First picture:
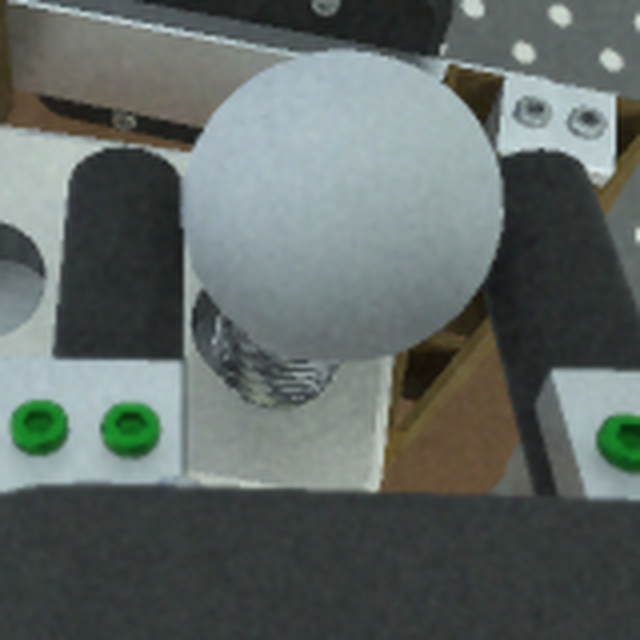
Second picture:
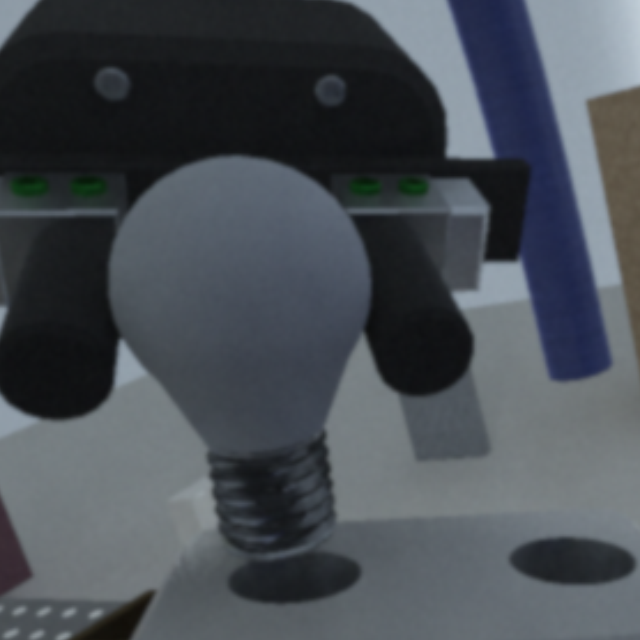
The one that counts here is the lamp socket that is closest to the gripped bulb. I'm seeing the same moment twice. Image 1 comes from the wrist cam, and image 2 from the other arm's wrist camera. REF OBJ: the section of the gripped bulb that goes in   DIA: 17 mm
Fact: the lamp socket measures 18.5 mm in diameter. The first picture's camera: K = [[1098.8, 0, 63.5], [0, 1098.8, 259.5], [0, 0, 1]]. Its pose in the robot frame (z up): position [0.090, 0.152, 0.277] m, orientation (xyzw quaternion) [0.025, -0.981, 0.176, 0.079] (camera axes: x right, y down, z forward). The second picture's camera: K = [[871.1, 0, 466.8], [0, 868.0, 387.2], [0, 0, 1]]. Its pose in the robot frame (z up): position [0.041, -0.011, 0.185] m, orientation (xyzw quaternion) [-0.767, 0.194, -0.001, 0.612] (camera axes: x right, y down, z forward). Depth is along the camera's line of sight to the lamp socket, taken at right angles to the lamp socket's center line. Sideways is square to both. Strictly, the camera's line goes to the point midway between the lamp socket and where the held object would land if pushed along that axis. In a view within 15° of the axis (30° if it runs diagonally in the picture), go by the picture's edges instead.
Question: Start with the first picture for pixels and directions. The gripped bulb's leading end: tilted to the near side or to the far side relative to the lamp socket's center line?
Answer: near side
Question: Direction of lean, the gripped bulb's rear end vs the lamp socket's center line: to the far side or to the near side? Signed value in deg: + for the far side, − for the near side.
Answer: +11
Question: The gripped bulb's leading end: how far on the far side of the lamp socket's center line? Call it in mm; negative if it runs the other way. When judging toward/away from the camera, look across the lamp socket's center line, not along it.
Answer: -5.0
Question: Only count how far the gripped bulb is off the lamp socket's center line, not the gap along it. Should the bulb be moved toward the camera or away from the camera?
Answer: away from the camera
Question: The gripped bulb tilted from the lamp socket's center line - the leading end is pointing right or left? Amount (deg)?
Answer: left, 2°
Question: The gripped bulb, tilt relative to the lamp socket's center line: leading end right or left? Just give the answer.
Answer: left
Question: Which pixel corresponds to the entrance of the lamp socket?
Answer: (257, 323)
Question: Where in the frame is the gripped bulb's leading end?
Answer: (272, 354)
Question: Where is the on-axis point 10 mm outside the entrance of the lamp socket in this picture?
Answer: (263, 301)
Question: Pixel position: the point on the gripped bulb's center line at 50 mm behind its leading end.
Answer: (369, 133)
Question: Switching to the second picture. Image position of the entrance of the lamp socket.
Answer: (295, 575)
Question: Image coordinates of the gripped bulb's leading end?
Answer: (280, 532)
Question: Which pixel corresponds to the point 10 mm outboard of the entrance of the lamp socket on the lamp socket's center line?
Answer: (292, 507)
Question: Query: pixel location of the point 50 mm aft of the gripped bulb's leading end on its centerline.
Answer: (229, 183)
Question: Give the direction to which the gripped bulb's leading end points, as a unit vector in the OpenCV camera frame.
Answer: [0.05, 0.93, 0.36]
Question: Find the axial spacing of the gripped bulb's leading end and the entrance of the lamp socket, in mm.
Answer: 4.5 mm
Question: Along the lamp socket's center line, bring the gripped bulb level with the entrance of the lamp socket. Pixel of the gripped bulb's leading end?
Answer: (281, 561)
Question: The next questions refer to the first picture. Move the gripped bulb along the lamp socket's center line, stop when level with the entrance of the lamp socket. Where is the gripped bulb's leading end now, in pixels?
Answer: (269, 363)
